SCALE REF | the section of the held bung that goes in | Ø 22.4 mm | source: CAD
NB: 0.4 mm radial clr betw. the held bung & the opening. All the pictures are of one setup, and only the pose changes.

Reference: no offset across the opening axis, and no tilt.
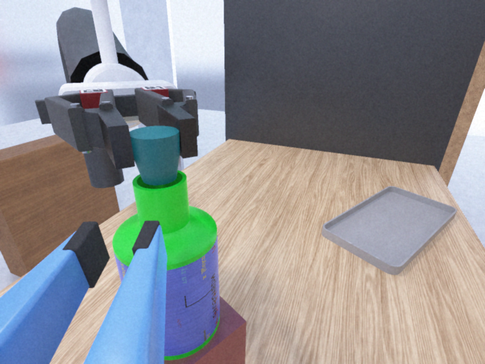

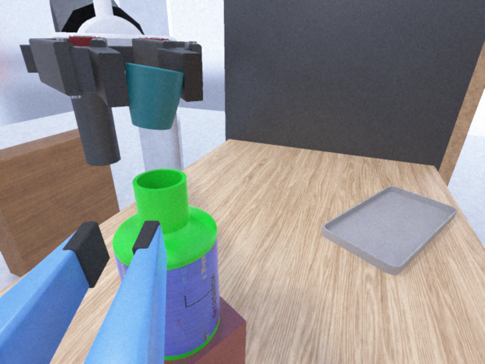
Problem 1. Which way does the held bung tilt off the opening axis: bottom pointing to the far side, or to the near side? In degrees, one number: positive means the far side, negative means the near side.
-2
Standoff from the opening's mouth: 30 mm

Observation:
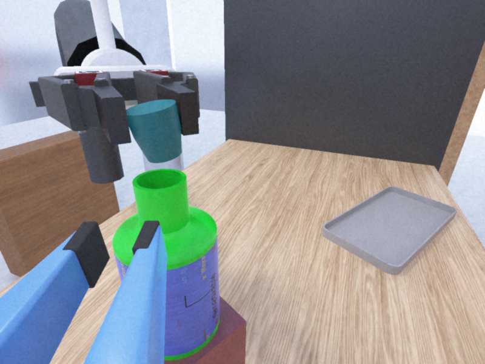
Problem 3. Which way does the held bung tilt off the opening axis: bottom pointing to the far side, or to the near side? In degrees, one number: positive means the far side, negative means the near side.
2
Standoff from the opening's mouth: 13 mm

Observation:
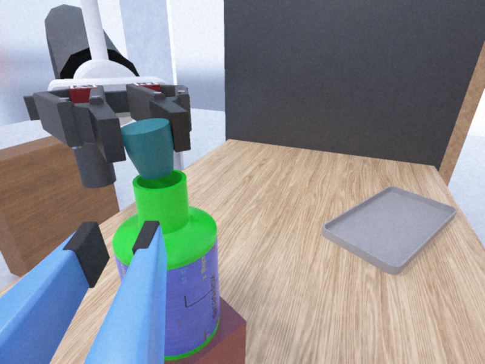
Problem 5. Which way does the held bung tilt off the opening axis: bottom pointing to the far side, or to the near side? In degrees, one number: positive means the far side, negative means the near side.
1
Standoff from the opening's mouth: 4 mm

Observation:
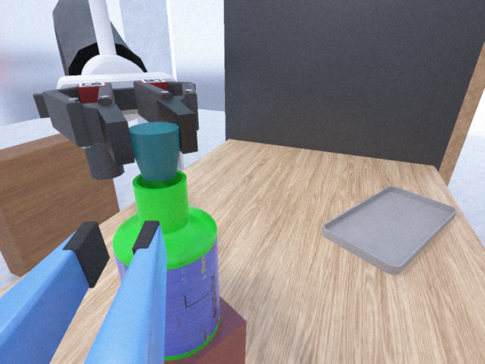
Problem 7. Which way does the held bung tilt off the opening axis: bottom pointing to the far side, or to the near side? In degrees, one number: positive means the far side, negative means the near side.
0
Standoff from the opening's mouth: 2 mm

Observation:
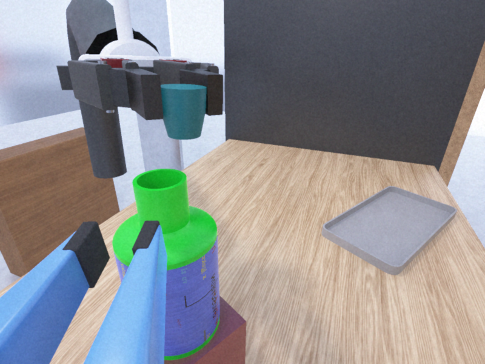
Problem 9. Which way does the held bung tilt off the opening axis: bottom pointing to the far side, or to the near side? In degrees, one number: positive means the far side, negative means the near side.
-1
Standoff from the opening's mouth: 20 mm

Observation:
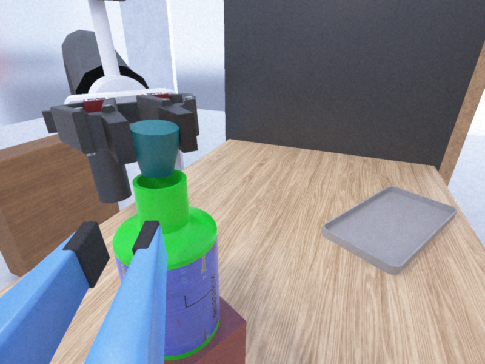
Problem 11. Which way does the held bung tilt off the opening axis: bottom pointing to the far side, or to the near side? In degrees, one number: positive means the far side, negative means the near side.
5
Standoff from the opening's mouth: 2 mm

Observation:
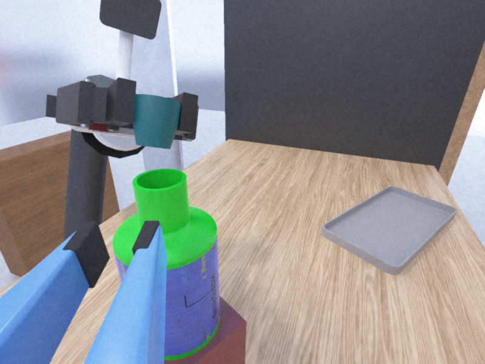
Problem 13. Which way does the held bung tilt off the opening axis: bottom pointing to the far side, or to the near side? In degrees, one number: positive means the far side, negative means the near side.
-18
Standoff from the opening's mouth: 15 mm
